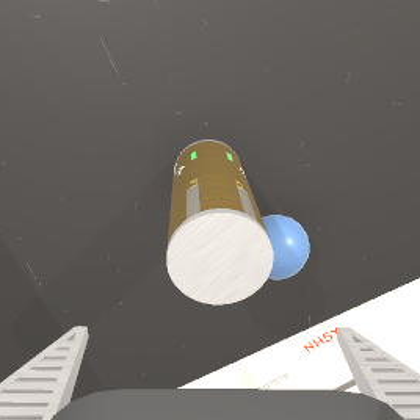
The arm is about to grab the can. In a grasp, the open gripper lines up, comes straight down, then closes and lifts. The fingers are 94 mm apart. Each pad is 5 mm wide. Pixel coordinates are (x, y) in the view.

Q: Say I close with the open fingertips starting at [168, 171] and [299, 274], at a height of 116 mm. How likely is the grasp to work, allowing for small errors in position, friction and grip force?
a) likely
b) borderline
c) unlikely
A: b
